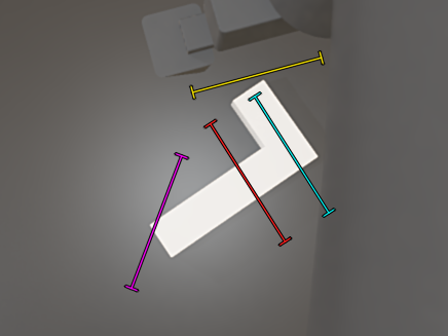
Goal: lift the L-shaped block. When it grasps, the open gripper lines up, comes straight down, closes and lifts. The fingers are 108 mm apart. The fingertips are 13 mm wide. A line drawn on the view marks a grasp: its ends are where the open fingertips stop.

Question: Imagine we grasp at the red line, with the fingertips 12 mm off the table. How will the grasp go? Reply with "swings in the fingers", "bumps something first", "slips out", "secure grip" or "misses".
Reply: secure grip
